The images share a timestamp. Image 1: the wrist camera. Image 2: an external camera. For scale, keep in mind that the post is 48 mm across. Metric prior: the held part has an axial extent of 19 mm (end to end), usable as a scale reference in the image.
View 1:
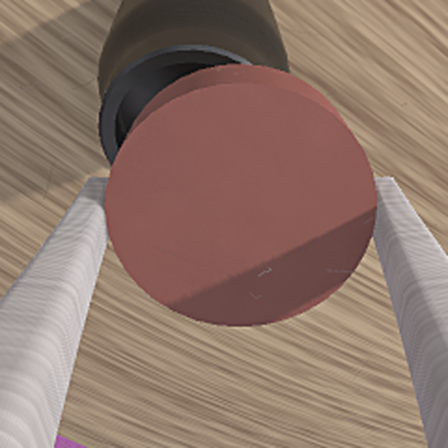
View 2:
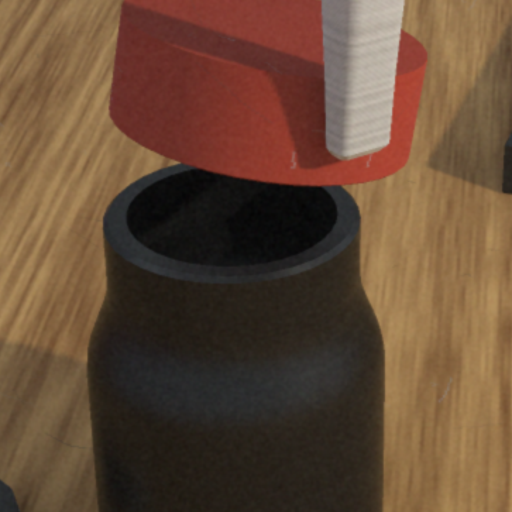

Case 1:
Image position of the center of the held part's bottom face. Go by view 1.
(239, 180)

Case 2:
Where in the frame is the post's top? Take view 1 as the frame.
(191, 133)

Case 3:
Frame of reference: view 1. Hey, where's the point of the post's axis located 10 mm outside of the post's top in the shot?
(191, 154)

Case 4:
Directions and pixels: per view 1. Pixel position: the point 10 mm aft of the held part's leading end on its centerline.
(240, 197)

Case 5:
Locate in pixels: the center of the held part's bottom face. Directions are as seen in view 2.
(261, 130)

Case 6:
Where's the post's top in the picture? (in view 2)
(232, 213)

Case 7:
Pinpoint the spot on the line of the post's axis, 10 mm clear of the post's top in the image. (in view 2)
(231, 165)

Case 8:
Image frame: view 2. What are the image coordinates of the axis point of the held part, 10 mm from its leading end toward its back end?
(269, 77)

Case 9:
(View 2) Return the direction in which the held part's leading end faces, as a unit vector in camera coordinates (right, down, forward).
[-0.19, 0.91, 0.36]

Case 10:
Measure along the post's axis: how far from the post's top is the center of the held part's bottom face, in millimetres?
21.8 mm

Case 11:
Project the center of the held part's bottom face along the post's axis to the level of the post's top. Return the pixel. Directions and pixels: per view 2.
(263, 236)

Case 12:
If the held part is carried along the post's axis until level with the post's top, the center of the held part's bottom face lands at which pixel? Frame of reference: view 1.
(234, 133)

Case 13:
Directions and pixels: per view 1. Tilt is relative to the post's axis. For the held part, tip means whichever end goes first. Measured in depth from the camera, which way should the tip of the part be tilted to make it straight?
Toward the camera

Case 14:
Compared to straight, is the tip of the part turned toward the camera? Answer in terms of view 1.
No

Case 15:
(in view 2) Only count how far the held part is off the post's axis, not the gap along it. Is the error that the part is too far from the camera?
No

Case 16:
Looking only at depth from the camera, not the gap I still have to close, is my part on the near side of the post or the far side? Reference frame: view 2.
It's on the near side.
